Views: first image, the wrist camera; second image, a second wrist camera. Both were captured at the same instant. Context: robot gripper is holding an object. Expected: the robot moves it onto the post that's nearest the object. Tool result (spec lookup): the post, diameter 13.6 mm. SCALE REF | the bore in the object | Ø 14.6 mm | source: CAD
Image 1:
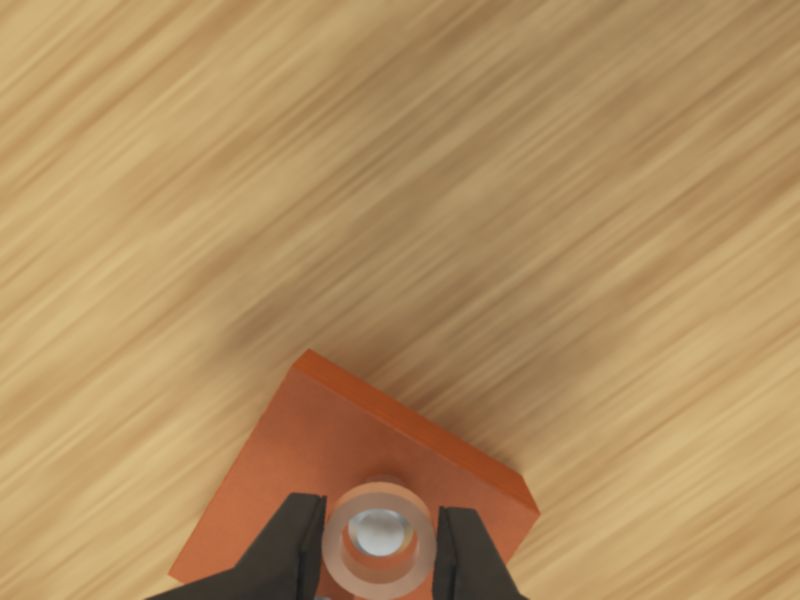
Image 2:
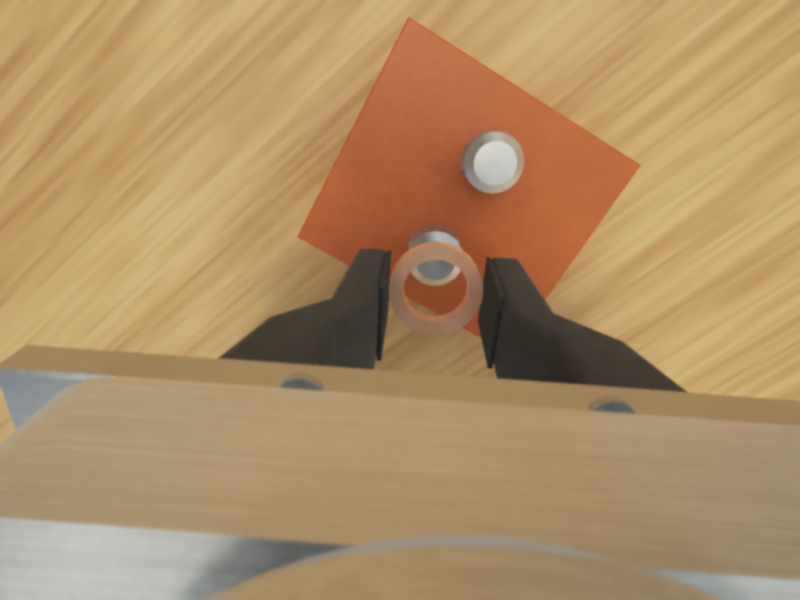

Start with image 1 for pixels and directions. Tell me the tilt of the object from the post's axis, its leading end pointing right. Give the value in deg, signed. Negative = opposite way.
0
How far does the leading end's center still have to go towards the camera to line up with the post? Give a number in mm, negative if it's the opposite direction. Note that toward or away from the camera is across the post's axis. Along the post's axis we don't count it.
-4.2
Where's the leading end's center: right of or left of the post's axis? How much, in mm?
0.0 mm
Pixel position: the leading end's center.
(380, 533)
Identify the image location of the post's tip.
(380, 533)
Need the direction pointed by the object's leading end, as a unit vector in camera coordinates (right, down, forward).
[0.02, -0.11, 0.99]
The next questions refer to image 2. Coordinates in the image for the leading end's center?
(435, 286)
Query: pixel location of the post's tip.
(435, 261)
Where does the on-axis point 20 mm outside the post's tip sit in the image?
(439, 285)
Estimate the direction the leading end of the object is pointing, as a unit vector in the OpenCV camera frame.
[0.03, -0.32, 0.95]
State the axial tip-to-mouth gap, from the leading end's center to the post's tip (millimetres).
6.9
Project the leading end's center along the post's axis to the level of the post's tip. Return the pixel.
(434, 277)
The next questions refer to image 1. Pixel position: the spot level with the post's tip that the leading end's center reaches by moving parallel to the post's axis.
(382, 514)
